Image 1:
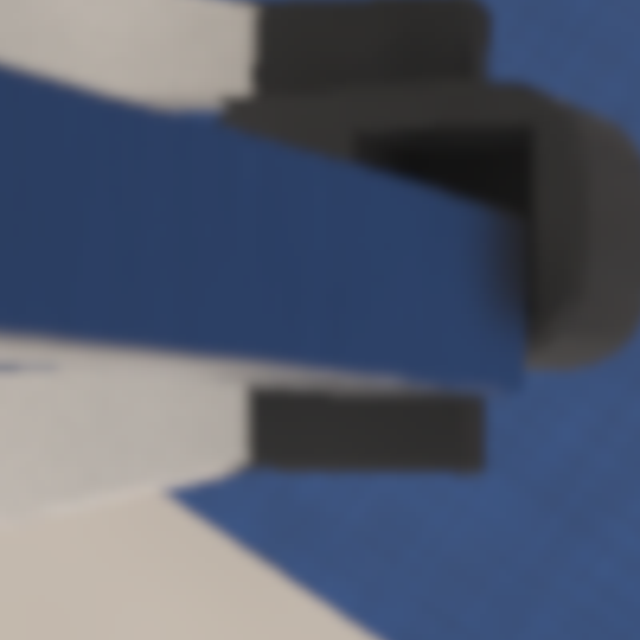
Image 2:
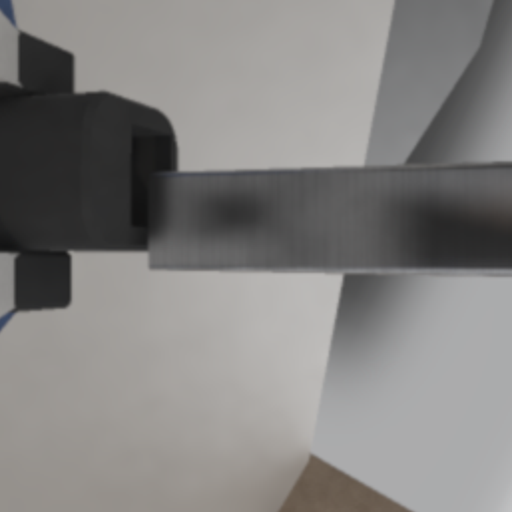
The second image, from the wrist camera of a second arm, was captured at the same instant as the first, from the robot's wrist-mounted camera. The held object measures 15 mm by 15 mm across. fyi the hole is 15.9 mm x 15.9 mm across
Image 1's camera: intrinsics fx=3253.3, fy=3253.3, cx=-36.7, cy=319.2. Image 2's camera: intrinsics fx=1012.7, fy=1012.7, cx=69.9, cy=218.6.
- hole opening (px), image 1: [441, 220]
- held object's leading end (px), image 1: [437, 304]
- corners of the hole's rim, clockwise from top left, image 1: [351, 128], [535, 123], [534, 315], [348, 316]
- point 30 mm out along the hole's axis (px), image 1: [329, 191]
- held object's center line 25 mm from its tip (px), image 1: [343, 287]
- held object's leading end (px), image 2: [167, 222]
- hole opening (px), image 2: [151, 178]
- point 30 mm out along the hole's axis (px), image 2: [340, 173]
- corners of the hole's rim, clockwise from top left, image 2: [131, 122], [171, 134], [170, 229], [130, 226]
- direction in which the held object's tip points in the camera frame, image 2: [-0.88, 0.01, 0.48]
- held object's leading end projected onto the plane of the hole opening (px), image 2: [152, 222]
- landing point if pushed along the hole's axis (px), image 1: [446, 305]
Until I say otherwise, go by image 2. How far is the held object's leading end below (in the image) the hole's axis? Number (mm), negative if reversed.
7.1
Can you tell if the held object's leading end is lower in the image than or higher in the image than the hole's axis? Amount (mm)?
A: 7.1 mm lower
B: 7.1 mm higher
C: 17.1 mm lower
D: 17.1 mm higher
A
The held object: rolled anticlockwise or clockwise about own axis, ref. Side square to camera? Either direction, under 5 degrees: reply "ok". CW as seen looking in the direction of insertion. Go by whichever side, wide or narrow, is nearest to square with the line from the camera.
ok
